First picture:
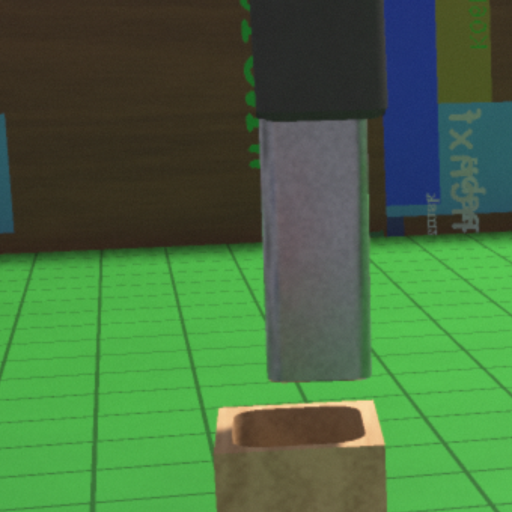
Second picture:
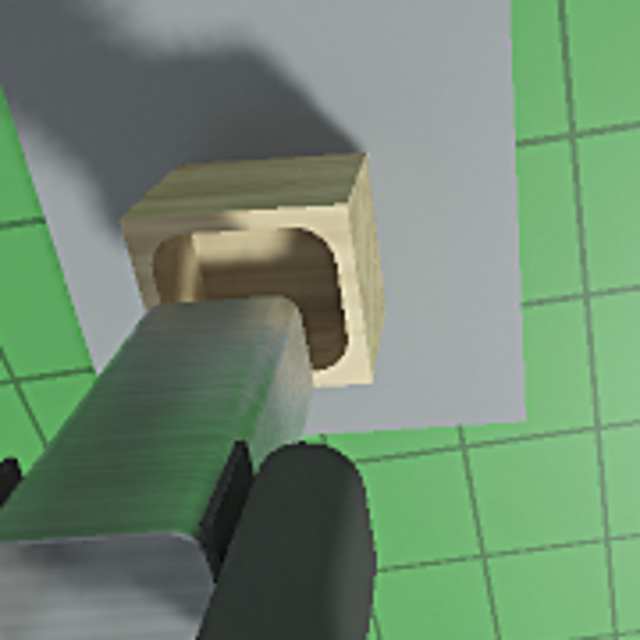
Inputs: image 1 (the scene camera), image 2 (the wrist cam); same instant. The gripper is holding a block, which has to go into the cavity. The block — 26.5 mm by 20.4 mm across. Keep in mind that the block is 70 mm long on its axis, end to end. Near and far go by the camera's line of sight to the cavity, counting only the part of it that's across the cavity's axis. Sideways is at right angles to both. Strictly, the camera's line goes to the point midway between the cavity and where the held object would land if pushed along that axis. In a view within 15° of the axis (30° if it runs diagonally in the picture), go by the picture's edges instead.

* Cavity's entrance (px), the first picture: (298, 425)
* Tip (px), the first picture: (318, 367)
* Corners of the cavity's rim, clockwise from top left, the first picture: (233, 410), (358, 404), (367, 441), (230, 449)
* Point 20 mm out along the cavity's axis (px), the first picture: (293, 329)
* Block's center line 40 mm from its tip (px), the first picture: (313, 169)
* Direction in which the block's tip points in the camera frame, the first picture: [-0.01, 0.98, 0.21]
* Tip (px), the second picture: (231, 356)
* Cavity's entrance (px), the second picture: (252, 305)
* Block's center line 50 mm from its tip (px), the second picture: (153, 516)
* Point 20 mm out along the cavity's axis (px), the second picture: (230, 348)
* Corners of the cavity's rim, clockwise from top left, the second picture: (142, 236), (331, 224), (353, 368), (181, 379)
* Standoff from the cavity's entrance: 12 mm
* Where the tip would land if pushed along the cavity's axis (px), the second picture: (245, 330)
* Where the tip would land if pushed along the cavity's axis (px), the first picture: (320, 427)
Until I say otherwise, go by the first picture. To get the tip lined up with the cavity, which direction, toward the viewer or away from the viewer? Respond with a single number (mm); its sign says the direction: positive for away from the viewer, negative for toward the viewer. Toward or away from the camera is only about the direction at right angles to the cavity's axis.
+2
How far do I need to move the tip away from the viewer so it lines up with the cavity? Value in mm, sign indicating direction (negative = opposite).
+2
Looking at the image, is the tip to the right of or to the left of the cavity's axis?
Right
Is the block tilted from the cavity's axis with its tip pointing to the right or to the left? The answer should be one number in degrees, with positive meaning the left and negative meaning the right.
+1
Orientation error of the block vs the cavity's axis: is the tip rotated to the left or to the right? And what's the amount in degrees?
Left, 1°
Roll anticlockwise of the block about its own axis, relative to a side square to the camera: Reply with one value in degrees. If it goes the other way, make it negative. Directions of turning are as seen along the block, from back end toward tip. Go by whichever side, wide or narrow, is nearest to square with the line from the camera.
+2
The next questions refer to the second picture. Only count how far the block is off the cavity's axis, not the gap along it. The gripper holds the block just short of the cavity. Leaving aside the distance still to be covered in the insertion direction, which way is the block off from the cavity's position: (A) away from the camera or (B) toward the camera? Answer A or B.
A
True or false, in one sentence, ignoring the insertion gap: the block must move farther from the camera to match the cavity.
False, it must not move farther from the camera.
